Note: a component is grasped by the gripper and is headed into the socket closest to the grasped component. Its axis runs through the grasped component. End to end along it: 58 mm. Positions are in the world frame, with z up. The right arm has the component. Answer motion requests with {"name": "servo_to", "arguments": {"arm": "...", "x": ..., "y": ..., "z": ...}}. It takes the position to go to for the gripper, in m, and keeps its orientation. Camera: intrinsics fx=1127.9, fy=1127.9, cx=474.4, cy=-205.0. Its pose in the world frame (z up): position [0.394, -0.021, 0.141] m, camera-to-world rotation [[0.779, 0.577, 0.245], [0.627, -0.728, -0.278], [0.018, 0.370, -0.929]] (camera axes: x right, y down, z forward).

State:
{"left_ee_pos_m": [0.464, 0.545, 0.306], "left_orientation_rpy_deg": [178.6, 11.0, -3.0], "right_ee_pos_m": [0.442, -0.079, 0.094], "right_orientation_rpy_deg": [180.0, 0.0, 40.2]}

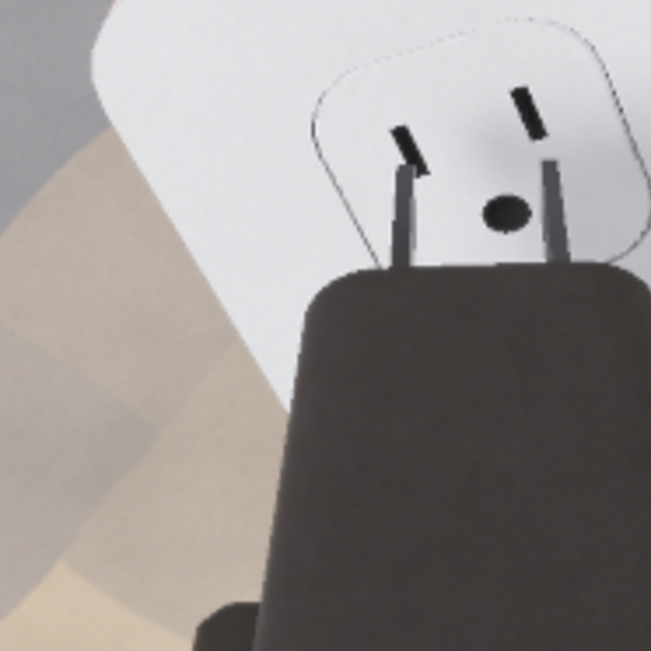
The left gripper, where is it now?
[0.464, 0.545, 0.306]
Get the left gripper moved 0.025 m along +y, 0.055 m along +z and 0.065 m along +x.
{"name": "servo_to", "arguments": {"arm": "left", "x": 0.529, "y": 0.570, "z": 0.361}}
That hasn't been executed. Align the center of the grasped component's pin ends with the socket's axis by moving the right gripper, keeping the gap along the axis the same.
{"name": "servo_to", "arguments": {"arm": "right", "x": 0.445, "y": -0.080, "z": 0.094}}
